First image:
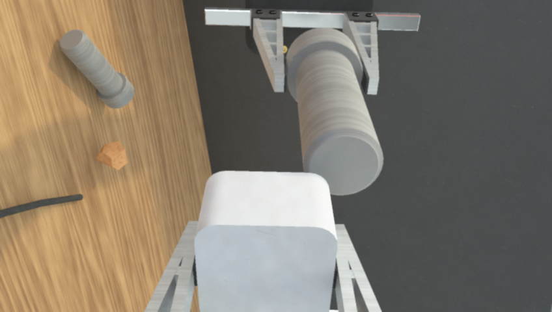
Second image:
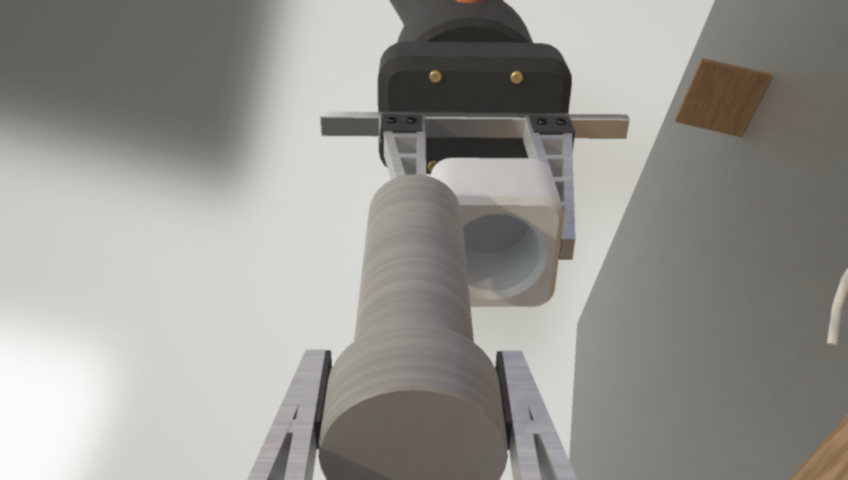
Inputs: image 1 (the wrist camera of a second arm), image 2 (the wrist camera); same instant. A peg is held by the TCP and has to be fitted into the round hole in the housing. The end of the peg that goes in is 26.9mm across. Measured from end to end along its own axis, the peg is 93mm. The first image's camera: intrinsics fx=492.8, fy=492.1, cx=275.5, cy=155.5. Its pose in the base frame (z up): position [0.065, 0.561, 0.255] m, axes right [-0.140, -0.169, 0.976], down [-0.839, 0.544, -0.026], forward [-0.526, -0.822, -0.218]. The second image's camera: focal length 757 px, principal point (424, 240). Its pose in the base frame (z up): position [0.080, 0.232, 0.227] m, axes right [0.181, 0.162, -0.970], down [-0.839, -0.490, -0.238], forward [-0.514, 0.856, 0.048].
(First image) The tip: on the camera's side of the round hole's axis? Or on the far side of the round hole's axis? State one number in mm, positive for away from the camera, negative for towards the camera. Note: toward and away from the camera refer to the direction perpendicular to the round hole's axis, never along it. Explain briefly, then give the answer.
The first image: tip at (343, 166), round hole at (267, 217)
The second image: tip at (414, 212), round hole at (495, 257)
Let g be the gap along the axis, d the offset away from the first image's camera, and s the offset to the right in the first image
s ≈ 27.2 mm
In the first image it looks 17.5 mm out along the axis: 0.63 g - 0.77 d + 0.1 s = 17.5
In the second image it looks -16.5 mm out along the axis: 0.55 g + 0.79 d - 0.26 s = -16.5
Solving: g = 4.8 mm, d = -15.3 mm
So: -15.3
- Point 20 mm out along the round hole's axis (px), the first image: (267, 184)
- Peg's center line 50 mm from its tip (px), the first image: (329, 100)
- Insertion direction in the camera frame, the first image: [0.00, 0.53, -0.85]
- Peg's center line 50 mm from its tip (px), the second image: (414, 317)
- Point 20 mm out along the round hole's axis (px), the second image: (501, 294)
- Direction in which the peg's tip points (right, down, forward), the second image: [-0.01, -0.52, 0.85]
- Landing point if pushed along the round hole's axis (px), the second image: (415, 204)
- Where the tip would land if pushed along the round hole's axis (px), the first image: (345, 175)
